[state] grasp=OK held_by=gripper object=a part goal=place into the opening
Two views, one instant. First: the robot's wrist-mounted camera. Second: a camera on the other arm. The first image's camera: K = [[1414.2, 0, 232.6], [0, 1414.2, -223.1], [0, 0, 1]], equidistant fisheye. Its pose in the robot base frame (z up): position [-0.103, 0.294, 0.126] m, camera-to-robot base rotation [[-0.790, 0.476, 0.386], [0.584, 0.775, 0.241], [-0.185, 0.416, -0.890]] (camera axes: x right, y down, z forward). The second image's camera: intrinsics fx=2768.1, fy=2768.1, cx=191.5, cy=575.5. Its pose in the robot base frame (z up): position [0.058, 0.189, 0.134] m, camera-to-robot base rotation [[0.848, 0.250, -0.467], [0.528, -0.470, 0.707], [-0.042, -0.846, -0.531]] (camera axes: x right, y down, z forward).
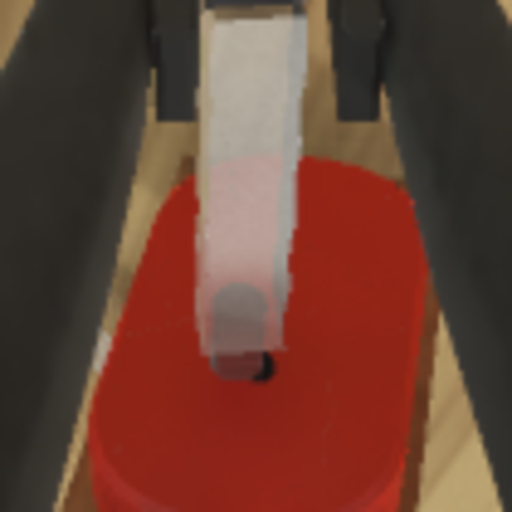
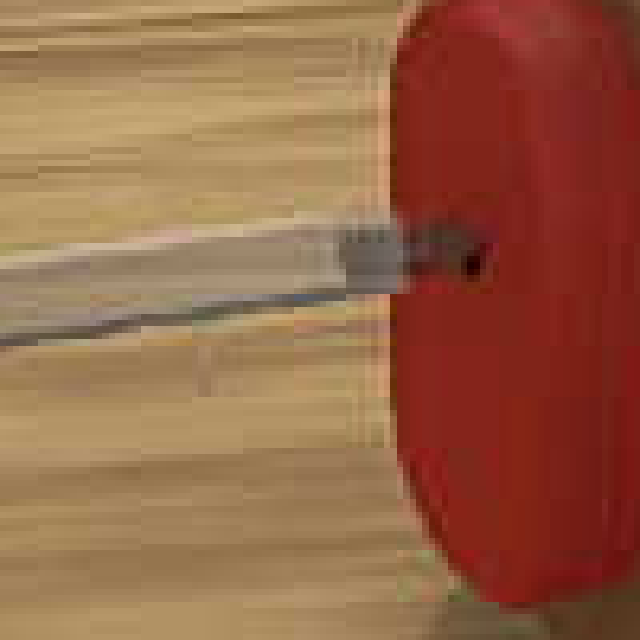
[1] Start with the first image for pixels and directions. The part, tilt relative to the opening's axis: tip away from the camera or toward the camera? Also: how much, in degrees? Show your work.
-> If it were straight, the part would be seen about 41° from end-on
It's seen about 37° from end-on
Its back end leans 41 - 37 = 4° toward the camera, so its tip points away from the camera
Answer: away, 4°
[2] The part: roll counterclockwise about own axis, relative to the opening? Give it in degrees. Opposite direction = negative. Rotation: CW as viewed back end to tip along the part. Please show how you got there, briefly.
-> Across its tip, its midline runs from [219, 374] to [252, 371]
Matched to the opening, that would run from [219, 370] to [252, 375]
So it's rolled about 18° counterclockwise
Answer: 18
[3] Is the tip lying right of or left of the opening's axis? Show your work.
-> Tip at [236, 373], opening at [246, 367]
Gap along the axis ≈ 0.2 mm
Pushed straight in, it lands at [236, 374]
Its miss has a component of 10.1 px left
Scale that way ≈ 10.99 px/mm
Offset = 10.1 / 10.99 = 0.9 mm
Answer: left
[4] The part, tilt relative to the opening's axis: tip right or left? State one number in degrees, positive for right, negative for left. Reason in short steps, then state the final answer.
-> Tip at [236, 373]
30 mm back along its center line: [247, 137]
If it were straight, that would be at [236, 122]
The difference has a component of 11.3 px right
At about 12.94 px/mm, that's 11.3 / 12.94 = 0.9 mm
Its back end leans asin(0.9 / 30) = 2° that way, so its tip points left
Answer: -2
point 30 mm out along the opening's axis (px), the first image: [248, 117]
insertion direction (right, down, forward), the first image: [0.00, 0.91, 0.42]
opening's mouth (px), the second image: [468, 245]
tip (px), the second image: [469, 236]
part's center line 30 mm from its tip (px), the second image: [102, 288]
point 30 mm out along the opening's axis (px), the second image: [108, 322]
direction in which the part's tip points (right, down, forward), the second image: [0.94, -0.16, 0.29]
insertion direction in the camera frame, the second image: [0.93, -0.23, 0.29]
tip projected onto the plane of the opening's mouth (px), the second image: [472, 236]
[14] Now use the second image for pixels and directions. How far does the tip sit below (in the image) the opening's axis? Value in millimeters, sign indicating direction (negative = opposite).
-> -0.6
